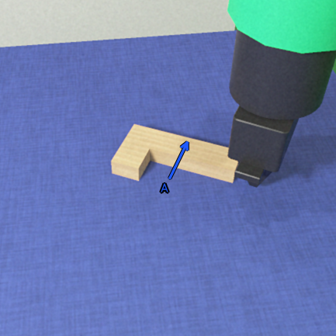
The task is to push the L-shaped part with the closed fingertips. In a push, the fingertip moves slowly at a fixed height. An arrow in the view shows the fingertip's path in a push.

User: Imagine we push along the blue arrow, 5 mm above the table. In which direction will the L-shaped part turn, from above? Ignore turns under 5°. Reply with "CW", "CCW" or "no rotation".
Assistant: CCW
